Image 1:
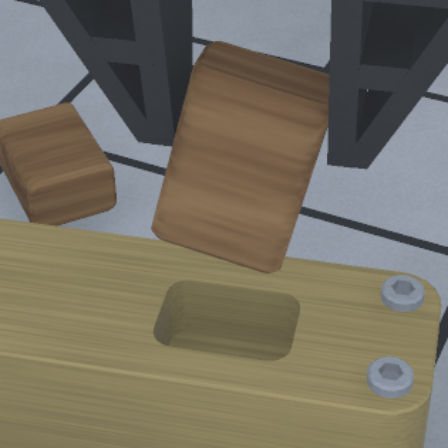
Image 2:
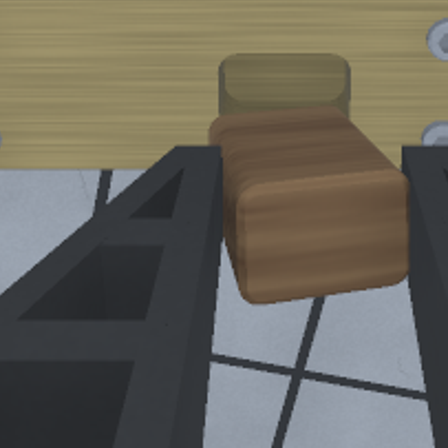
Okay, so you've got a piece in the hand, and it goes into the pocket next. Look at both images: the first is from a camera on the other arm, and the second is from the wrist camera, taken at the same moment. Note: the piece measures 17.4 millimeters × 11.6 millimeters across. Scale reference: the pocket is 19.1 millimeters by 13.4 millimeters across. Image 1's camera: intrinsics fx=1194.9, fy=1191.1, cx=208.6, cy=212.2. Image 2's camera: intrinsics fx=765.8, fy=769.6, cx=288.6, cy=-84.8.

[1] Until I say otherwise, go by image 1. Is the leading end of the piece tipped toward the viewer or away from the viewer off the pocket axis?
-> Toward
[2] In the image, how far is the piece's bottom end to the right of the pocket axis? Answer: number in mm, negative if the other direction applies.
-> -0.8
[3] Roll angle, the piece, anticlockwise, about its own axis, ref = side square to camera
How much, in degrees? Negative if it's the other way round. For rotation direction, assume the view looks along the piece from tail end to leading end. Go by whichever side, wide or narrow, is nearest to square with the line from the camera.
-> -3
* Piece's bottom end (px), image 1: (220, 238)
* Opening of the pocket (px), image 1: (227, 319)
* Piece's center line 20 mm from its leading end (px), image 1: (260, 102)
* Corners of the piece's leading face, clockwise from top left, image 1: (170, 203), (283, 239), (272, 276), (153, 237)
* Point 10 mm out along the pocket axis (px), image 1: (226, 265)
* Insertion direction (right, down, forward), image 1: [0.02, 0.77, 0.64]
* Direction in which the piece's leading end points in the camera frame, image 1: [-0.24, 0.85, 0.47]
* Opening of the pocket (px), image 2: (284, 95)
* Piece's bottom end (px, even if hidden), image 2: (277, 153)
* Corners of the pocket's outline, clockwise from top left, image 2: (217, 53), (351, 53), (349, 136), (219, 136)
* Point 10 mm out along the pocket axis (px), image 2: (284, 133)
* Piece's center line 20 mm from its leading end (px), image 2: (317, 221)
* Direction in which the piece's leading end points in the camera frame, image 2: [-0.22, -0.04, 0.98]
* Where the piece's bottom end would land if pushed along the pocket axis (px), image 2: (278, 95)
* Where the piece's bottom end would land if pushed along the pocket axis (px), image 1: (221, 318)
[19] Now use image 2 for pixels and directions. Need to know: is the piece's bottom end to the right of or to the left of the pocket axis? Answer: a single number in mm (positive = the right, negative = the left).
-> -0.8
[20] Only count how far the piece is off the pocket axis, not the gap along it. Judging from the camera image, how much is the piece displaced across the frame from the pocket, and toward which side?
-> 0.8 mm toward the left
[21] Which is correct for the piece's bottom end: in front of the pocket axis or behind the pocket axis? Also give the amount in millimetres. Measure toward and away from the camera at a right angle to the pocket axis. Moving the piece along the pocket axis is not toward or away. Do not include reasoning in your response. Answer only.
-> 0.0 mm
